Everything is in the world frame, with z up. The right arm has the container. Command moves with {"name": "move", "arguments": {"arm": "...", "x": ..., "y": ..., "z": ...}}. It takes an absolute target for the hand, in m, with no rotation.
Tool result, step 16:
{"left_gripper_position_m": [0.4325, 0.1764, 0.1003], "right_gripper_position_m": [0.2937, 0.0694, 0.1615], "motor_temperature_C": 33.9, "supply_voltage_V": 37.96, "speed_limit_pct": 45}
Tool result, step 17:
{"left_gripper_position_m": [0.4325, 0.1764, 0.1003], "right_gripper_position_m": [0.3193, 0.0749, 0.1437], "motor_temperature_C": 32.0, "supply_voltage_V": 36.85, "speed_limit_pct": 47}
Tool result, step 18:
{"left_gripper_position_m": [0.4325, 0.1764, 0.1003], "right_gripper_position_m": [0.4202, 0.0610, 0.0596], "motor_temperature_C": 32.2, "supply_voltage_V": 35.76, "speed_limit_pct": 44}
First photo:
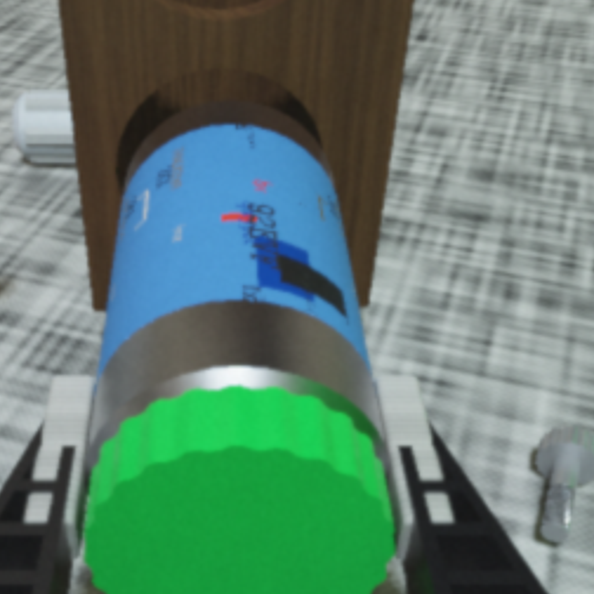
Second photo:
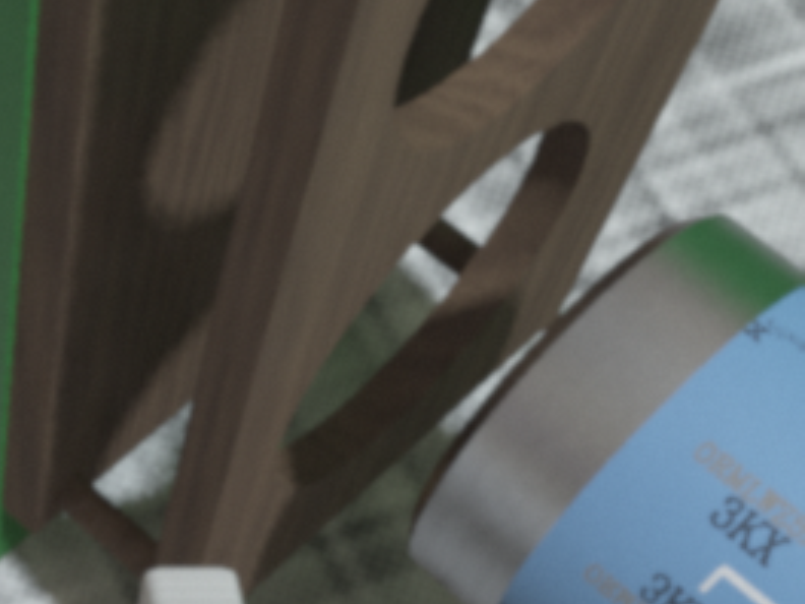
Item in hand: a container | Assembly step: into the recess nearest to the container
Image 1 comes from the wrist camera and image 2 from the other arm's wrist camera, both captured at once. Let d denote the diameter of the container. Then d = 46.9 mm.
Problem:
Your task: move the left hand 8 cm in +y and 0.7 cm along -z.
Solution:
{"name": "move", "arguments": {"arm": "left", "x": 0.4325, "y": 0.2564, "z": 0.0933}}

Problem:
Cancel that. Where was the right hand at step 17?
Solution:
[0.3193, 0.0749, 0.1437]

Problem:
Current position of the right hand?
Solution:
[0.4202, 0.0610, 0.0596]
